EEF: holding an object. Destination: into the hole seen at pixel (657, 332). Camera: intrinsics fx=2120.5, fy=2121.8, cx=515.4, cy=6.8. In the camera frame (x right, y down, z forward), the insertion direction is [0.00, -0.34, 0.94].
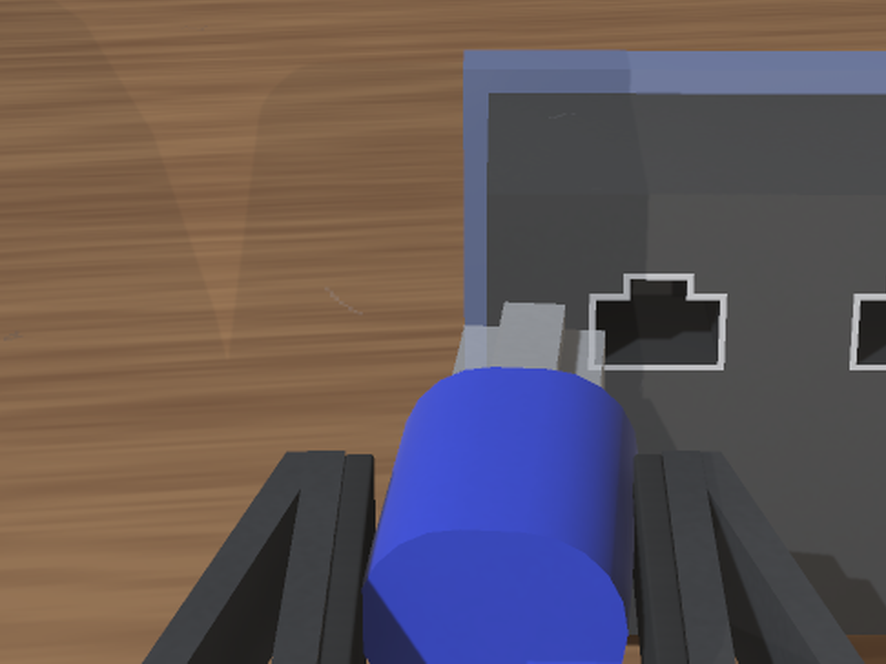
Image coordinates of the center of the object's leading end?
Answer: (534, 363)

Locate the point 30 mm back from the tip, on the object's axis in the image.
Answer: (503, 552)

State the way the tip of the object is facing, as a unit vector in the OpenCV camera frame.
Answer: [0.08, -0.28, 0.96]

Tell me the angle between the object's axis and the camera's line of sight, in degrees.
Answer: 26 degrees

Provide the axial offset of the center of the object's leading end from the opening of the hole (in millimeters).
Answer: 31.2 mm

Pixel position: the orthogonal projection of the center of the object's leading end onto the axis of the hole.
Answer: (681, 509)

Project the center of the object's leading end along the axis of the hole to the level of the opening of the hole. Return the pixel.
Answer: (530, 203)

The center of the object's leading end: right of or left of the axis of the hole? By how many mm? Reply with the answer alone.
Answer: left, 11.2 mm

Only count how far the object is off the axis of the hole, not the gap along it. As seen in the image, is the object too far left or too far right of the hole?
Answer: Too far left

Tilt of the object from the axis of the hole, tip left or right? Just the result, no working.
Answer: right

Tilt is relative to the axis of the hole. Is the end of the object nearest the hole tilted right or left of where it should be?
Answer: right

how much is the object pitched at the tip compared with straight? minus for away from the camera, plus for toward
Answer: -4°

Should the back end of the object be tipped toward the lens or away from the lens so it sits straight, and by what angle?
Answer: Away from the lens, 4°

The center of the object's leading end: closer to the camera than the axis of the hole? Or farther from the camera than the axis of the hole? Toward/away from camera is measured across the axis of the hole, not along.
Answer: closer

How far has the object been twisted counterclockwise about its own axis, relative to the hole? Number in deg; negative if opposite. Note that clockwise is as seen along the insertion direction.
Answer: 0
